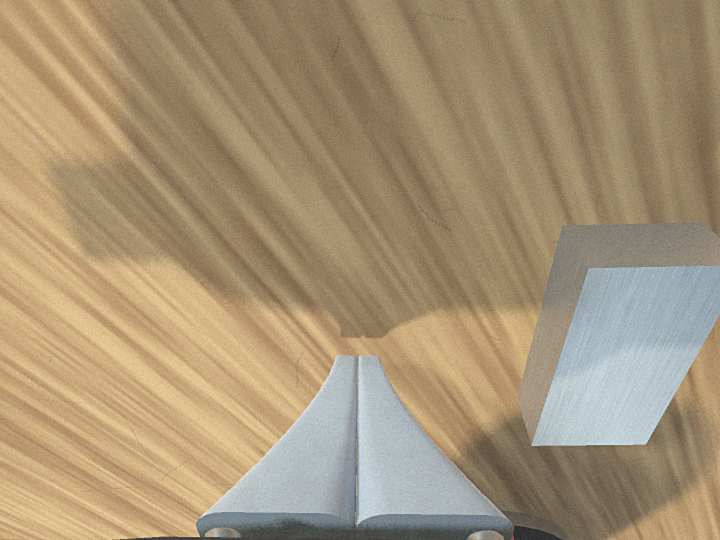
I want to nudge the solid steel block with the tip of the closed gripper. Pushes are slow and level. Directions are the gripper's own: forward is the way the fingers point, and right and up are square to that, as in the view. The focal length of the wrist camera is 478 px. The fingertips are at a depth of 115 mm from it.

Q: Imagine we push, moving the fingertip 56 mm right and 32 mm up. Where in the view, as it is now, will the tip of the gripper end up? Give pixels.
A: [637, 255]

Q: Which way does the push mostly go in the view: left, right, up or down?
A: right

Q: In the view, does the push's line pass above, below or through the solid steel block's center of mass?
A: Above it

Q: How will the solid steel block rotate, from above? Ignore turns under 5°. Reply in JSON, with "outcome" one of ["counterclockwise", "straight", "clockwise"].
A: {"outcome": "clockwise"}

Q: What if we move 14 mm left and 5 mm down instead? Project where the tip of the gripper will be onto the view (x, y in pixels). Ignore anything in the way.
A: [301, 376]
